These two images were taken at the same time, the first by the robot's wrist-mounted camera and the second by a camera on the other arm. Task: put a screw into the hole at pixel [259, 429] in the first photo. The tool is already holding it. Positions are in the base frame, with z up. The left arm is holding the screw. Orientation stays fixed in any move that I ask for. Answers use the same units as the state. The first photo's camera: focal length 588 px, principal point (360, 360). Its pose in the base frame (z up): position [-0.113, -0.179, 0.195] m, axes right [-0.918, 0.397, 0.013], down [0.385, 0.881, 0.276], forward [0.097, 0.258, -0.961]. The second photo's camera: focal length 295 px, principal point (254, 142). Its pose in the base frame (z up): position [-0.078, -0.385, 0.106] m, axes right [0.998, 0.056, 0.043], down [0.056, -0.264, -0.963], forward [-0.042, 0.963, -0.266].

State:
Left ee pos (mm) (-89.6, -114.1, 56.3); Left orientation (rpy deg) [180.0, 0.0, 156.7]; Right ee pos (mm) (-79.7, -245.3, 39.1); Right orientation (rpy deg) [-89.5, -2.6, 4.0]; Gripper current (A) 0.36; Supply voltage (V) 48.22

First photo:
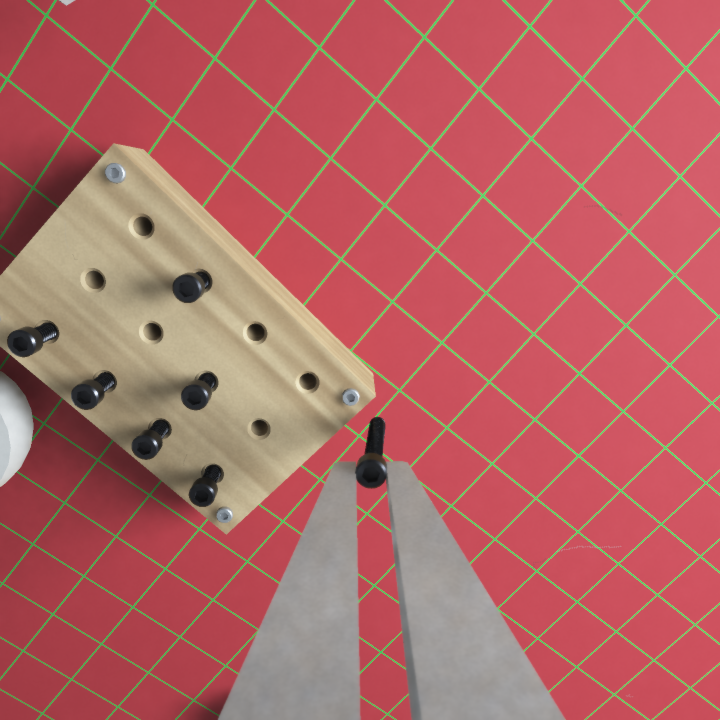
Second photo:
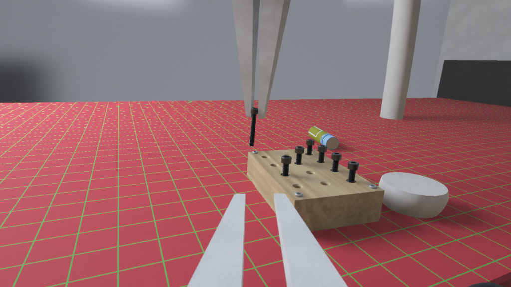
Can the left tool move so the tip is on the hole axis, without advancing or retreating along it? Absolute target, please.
(-54.5, -125.8, 56.3)

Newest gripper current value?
0.36 A
